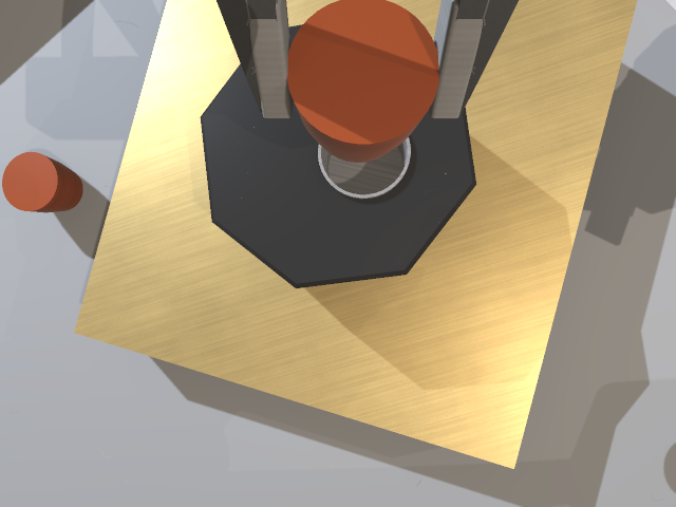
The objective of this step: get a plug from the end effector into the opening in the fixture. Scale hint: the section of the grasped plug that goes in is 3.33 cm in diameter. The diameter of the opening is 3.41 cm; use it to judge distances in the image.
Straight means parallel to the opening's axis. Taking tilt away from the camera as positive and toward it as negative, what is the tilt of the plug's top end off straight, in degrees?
+2°
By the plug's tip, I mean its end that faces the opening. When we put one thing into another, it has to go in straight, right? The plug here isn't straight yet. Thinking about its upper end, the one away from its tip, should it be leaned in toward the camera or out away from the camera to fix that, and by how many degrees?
In toward the camera, 2 degrees.
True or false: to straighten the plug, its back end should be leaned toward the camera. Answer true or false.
true
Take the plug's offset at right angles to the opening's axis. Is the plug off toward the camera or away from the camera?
toward the camera
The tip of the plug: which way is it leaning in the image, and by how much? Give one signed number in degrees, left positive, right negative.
6°
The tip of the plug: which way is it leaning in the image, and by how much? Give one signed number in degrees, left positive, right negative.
6°
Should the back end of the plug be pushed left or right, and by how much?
Left, 6°
